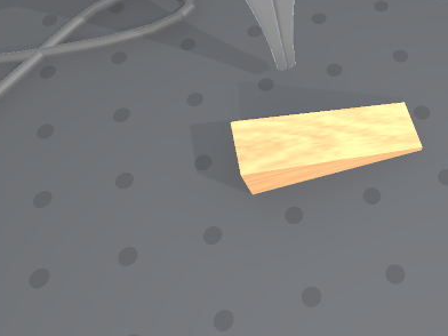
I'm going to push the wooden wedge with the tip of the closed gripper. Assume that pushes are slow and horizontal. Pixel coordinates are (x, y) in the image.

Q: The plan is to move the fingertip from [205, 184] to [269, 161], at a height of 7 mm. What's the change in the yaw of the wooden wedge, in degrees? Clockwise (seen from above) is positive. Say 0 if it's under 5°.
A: 0

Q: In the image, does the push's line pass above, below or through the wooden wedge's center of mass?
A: Through it
